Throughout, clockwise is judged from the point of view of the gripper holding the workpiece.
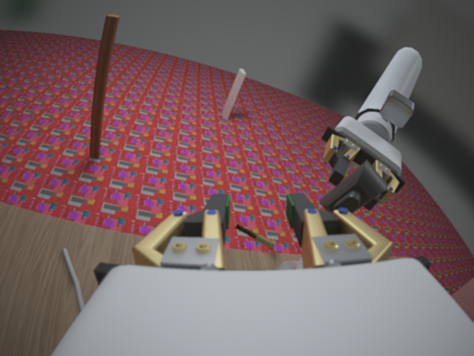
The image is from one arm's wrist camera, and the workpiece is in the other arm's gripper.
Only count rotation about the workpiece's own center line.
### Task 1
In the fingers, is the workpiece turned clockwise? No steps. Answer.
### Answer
No
